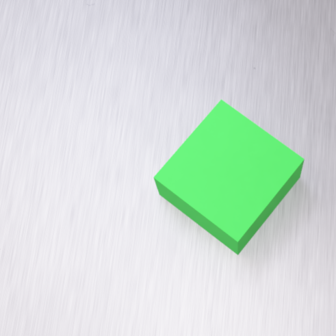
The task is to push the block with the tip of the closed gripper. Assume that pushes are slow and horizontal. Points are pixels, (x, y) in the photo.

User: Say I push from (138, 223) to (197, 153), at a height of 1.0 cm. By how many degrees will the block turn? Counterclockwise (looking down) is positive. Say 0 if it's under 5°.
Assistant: -48
